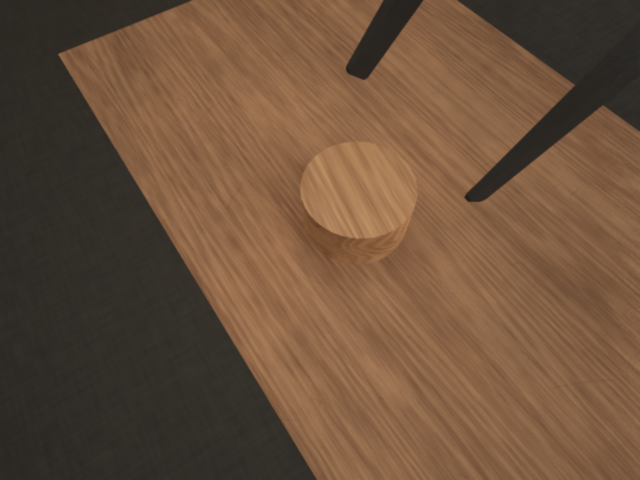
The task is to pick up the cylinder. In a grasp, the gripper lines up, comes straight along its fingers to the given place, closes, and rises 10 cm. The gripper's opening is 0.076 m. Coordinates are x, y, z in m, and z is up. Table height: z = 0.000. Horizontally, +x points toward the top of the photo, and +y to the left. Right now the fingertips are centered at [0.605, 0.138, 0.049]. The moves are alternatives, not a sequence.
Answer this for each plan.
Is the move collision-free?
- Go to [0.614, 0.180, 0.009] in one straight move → No.
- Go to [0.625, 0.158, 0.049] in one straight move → Yes.
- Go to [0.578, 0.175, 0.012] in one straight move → Yes.
